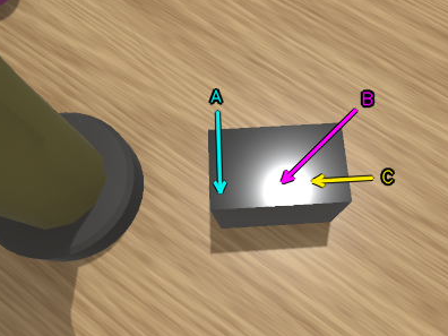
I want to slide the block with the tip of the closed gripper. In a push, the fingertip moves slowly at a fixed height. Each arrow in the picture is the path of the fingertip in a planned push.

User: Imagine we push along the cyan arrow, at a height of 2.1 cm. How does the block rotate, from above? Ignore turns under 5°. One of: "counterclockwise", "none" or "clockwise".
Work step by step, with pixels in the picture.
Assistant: The push goes from [217, 112] to [220, 191].
In the picture, it goes mostly down.
The center of mass is at [275, 180].
The push's line passes left of the center of mass.
Pushing down, left of the center of mass, turns it counterclockwise.
Answer: counterclockwise
